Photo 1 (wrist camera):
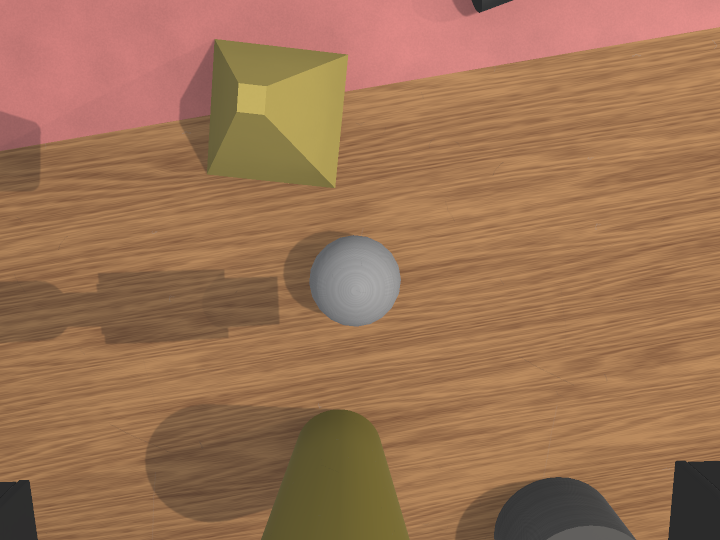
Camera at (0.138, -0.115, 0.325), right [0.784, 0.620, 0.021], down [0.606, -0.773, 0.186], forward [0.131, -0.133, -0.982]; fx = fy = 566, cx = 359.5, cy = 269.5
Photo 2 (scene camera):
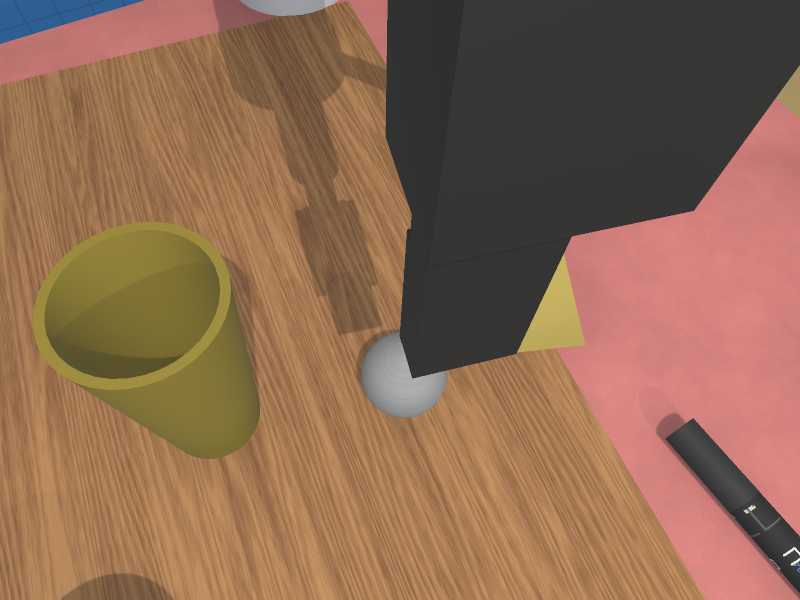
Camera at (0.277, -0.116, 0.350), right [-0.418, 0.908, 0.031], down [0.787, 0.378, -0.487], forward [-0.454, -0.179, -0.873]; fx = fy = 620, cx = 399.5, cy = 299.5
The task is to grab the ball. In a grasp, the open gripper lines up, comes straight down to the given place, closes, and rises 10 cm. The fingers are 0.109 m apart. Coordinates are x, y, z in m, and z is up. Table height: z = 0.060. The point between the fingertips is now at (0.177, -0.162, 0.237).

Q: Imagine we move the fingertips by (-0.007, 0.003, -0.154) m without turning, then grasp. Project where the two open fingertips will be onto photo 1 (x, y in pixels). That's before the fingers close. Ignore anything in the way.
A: (218, 294) and (467, 288)

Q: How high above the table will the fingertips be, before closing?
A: 0.024 m

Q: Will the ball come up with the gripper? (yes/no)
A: yes

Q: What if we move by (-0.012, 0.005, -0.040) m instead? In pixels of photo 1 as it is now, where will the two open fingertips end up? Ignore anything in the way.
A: (96, 384) and (554, 372)

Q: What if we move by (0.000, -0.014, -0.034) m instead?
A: (82, 486) and (547, 472)
